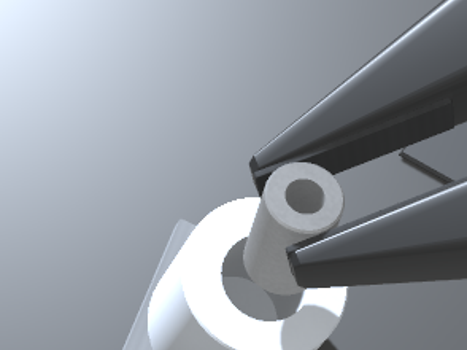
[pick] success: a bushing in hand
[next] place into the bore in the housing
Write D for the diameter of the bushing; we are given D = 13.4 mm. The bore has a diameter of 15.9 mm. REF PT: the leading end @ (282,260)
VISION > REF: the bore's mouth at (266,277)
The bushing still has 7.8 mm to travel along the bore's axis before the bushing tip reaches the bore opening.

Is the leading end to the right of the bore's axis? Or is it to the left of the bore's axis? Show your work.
Leading end at (282,260), bore at (266,277)
Gap along the axis ≈ 7.8 mm
Pushed straight in, it lands at (271,274)
Its miss has a component of 4.8 px to the right
Scale that way ≈ 5.69 px/mm
Offset = 4.8 / 5.69 = 0.8 mm
=> Right

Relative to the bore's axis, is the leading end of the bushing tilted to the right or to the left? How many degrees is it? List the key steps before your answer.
Leading end at (282,260)
20 mm back along its center line: (302,203)
If it were straight, that would be at (311,222)
The difference has a component of 9.1 px to the left
At about 5.97 px/mm, that's 9.1 / 5.97 = 1.5 mm
Its back end leans asin(1.5 / 20) = 4° that way, so its leading end points to the right
=> Right, 4°

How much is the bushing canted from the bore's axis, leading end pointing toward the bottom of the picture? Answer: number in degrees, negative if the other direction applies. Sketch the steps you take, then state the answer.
Leading end at (282,260)
20 mm back along its center line: (302,203)
If it were straight, that would be at (311,222)
The difference has a component of 18.5 px toward the top of the picture
At about 5.75 px/mm, that's 18.5 / 5.75 = 3.2 mm
Its back end leans asin(3.2 / 20) = 9° that way, so its leading end points toward the bottom of the picture
=> 9

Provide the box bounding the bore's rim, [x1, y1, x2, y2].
[221, 233, 310, 321]

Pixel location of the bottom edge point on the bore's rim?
(264,321)

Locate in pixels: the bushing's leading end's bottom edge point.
(281,294)

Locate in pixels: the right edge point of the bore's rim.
(310,282)

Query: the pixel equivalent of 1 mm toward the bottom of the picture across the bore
5.5

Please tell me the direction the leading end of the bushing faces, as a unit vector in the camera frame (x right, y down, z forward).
[-0.27, 0.41, 0.87]

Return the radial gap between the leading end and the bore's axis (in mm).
1.1 mm
